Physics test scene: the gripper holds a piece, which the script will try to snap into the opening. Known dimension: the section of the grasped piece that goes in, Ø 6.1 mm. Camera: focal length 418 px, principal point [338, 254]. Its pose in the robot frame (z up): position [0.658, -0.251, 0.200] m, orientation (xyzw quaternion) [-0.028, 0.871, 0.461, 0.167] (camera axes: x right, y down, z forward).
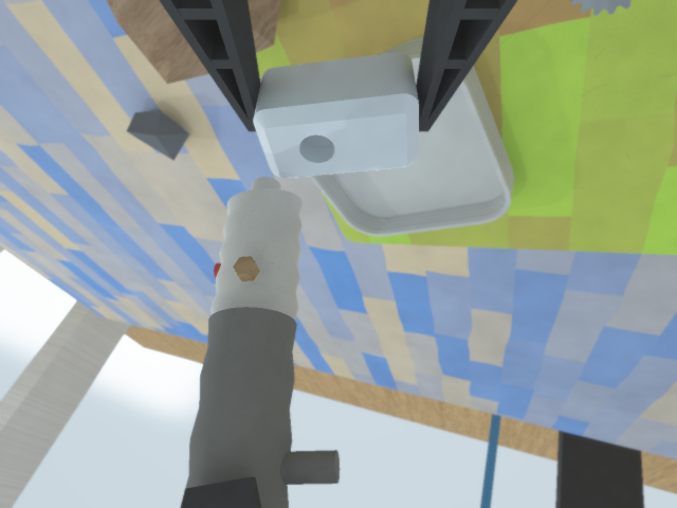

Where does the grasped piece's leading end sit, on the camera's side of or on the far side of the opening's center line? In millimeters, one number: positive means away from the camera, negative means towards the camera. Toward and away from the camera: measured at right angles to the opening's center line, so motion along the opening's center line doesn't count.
10
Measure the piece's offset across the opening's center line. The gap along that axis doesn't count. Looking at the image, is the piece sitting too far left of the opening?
Yes
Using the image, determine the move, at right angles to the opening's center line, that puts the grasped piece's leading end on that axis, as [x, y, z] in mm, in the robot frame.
[-11.1, -7.3, -3.5]
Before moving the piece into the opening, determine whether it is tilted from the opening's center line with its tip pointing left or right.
left
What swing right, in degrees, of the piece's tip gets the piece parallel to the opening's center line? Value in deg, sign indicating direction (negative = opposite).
2
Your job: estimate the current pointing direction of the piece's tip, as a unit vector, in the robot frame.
[0.32, -0.08, -0.94]
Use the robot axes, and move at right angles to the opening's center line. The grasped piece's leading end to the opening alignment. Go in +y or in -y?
-y
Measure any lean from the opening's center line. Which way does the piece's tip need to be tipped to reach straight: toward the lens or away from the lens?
Away from the lens, by 4°.
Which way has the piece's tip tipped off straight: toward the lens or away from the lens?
Toward the lens, by 4°.
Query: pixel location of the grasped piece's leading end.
[266, 185]
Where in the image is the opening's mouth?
[317, 149]
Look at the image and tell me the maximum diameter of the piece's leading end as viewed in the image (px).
30 px
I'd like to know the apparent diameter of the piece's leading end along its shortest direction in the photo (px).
19 px
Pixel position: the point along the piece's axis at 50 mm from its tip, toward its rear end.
[241, 448]
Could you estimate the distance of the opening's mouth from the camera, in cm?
8.4 cm
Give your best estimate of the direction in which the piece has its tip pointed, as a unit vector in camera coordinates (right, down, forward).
[-0.01, -0.86, 0.51]
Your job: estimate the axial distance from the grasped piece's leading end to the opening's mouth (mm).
2 mm
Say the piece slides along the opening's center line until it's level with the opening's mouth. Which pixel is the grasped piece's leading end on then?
[267, 180]
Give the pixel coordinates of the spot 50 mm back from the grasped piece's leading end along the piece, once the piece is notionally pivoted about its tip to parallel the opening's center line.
[225, 443]
